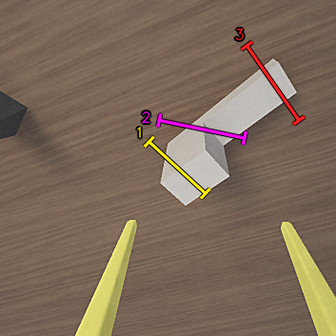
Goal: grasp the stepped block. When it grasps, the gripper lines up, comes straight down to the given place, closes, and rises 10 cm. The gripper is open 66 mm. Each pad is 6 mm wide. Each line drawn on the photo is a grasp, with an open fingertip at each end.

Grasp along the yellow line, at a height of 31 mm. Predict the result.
It's held firmly, and lifts cleanly.
